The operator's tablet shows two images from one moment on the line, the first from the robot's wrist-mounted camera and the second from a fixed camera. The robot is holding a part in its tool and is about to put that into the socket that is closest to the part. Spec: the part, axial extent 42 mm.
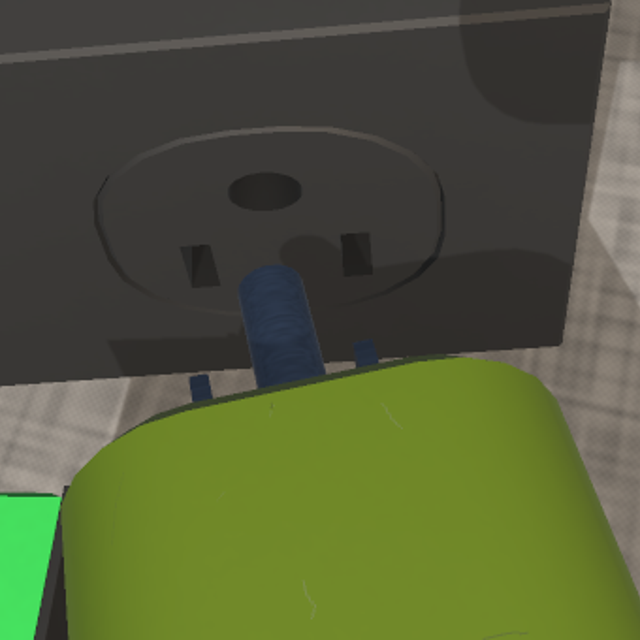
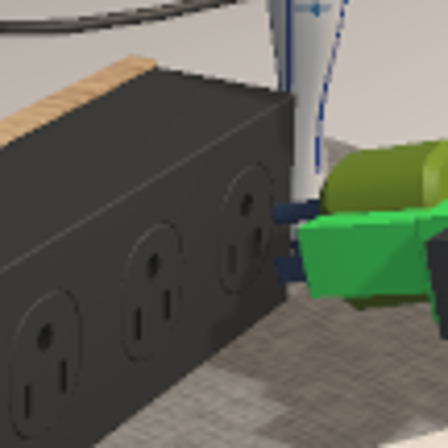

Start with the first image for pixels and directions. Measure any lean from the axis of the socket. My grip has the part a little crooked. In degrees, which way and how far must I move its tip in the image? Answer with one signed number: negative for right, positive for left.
-8°
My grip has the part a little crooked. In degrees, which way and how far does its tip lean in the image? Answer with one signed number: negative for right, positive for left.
8°
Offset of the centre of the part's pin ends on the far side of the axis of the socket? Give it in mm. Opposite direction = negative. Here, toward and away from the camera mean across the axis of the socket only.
1
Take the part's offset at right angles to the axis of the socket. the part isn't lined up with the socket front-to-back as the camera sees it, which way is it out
back, away from the camera
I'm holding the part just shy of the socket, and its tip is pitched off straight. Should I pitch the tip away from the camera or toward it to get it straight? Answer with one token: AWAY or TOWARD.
TOWARD
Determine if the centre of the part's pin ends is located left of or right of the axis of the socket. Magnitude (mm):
0 mm
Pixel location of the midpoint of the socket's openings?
[272, 230]
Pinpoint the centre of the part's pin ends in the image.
[277, 337]
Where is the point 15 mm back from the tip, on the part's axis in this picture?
[317, 509]
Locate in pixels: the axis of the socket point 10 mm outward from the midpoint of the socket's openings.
[277, 350]
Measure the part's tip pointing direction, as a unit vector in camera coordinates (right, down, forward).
[-0.17, -0.55, 0.82]
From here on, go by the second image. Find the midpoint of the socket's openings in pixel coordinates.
[245, 229]
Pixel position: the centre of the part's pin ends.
[280, 240]
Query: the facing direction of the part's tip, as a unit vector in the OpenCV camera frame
[-0.96, 0.11, 0.27]
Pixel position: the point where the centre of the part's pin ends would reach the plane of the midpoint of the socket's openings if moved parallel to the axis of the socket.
[245, 233]
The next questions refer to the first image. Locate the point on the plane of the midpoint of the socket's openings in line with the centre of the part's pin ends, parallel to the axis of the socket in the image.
[273, 235]
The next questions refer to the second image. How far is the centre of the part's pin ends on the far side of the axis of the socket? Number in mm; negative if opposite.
0
